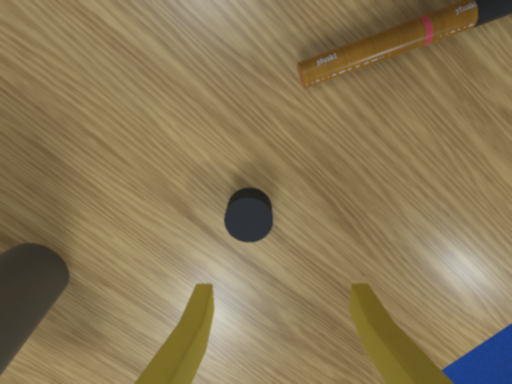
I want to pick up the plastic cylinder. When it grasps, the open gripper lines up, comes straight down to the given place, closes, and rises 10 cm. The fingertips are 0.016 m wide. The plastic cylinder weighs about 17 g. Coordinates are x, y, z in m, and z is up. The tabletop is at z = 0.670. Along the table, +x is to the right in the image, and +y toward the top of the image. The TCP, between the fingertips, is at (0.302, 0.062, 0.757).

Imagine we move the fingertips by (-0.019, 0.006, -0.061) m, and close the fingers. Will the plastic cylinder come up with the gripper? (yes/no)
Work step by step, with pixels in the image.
Open fingertips: (197, 228) and (295, 228)
Their height above the table: 0.026 m
Way in: clear.
Between the pads: nothing. They close 0.004 m short of it.
Answer: no

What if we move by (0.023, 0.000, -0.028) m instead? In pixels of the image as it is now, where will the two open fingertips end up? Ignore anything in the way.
(260, 265) and (375, 264)

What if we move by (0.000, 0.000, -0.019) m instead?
(218, 274) and (339, 274)

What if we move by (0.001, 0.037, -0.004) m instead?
(212, 224) and (357, 223)
